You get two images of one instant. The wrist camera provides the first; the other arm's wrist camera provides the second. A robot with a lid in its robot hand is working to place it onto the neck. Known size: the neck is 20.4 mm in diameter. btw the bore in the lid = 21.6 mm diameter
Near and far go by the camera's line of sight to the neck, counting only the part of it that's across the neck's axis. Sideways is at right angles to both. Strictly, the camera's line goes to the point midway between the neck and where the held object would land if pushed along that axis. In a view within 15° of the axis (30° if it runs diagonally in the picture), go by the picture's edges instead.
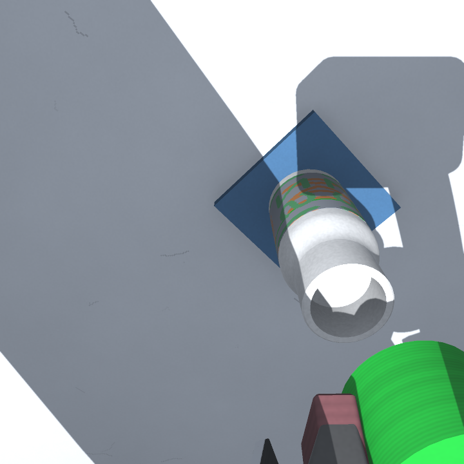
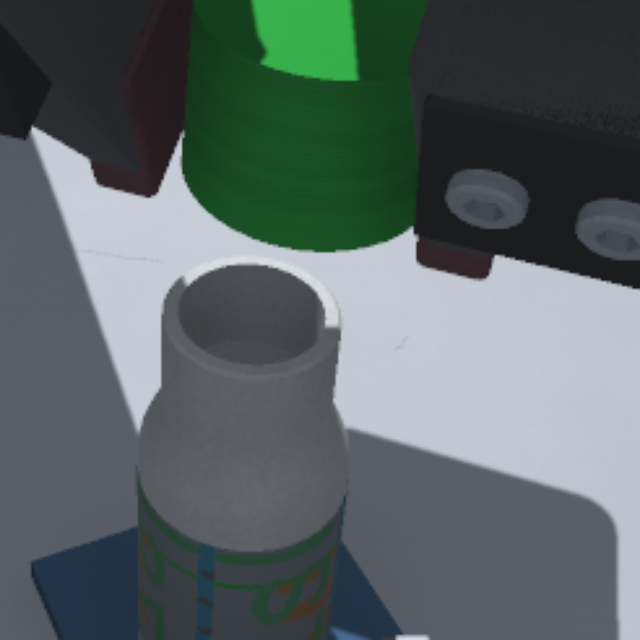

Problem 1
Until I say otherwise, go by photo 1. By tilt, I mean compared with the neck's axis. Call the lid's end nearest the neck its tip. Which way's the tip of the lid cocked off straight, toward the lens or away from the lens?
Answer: Toward
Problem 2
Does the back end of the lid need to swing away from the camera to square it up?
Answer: No
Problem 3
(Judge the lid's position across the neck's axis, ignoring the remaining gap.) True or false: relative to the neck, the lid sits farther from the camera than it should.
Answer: True
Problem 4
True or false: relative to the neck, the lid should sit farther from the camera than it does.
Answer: False
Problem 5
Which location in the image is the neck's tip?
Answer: (348, 305)
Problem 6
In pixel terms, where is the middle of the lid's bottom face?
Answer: (409, 397)
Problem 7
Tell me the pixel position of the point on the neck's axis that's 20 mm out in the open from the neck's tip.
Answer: (372, 365)
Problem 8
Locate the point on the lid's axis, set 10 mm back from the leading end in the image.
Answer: (433, 443)
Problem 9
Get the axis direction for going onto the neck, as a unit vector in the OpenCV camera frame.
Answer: [0.00, -0.40, 0.92]
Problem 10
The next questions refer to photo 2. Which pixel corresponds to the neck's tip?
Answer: (251, 312)
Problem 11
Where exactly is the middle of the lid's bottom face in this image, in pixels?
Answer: (306, 169)
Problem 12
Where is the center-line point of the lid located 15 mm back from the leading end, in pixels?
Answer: (324, 44)
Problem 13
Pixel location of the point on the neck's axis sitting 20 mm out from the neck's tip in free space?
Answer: (259, 173)
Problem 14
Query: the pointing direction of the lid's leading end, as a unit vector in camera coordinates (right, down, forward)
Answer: [0.00, 0.78, 0.62]
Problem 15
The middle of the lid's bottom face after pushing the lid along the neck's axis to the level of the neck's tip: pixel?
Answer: (291, 345)
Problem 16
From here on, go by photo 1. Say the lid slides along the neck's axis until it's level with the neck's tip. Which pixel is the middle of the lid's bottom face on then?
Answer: (372, 319)
